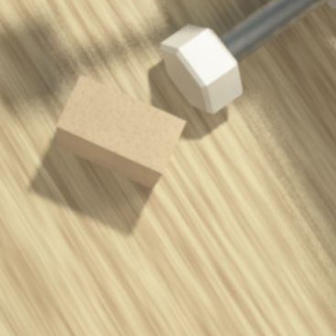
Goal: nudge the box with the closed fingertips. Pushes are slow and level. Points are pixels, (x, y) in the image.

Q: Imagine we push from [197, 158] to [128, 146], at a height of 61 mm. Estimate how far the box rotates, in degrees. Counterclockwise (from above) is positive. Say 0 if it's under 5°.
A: -13
